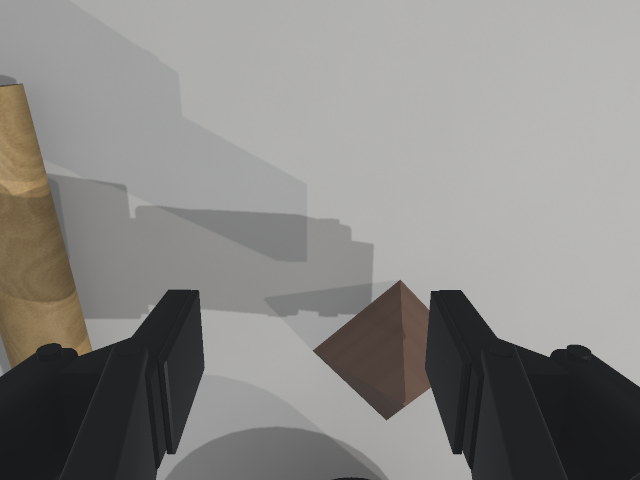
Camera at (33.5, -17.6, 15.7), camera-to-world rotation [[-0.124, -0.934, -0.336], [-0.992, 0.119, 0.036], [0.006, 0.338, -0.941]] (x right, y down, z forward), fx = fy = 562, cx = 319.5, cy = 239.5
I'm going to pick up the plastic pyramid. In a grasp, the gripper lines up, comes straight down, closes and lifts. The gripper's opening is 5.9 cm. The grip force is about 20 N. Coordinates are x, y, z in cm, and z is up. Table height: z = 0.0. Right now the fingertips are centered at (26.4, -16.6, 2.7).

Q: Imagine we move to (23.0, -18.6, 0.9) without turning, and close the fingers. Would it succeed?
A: No.

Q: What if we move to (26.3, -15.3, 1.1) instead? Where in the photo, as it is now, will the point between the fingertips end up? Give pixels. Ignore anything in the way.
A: (268, 309)
